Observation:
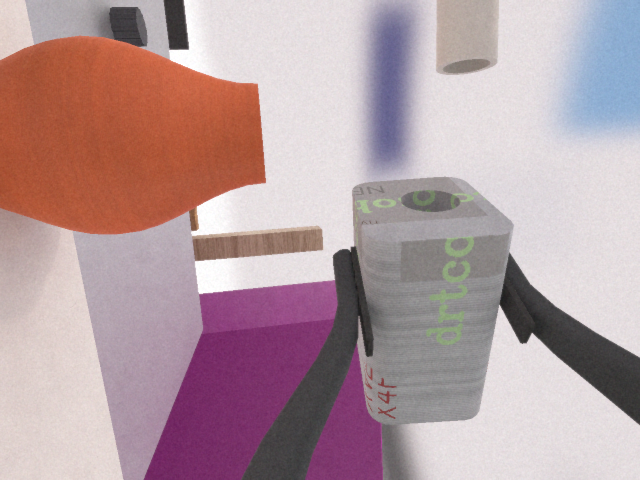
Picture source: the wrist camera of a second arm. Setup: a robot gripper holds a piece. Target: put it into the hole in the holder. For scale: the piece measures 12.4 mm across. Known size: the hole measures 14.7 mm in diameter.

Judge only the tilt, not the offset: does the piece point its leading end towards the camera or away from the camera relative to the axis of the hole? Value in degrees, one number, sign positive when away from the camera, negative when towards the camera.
-19
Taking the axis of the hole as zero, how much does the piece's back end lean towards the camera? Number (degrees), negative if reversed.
-19
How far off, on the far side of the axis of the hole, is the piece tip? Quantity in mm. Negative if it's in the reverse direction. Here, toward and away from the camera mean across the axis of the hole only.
2
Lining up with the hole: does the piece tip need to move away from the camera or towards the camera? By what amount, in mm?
2 mm towards
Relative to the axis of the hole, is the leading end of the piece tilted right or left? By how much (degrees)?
4° right
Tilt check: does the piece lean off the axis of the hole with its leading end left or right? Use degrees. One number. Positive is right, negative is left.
4
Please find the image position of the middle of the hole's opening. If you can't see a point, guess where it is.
[429, 200]
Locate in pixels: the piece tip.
[466, 66]
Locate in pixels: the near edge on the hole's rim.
[428, 211]
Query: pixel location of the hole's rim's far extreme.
[431, 190]
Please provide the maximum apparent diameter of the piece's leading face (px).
62
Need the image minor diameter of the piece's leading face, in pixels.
16
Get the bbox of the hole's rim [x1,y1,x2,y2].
[400, 190, 460, 211]
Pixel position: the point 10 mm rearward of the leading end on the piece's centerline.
[466, 16]
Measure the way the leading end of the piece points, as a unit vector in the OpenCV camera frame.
[0.04, 0.99, 0.14]
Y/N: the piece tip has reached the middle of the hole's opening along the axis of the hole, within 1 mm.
No
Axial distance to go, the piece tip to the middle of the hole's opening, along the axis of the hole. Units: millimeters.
31 mm
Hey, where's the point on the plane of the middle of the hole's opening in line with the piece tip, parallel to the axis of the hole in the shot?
[452, 198]
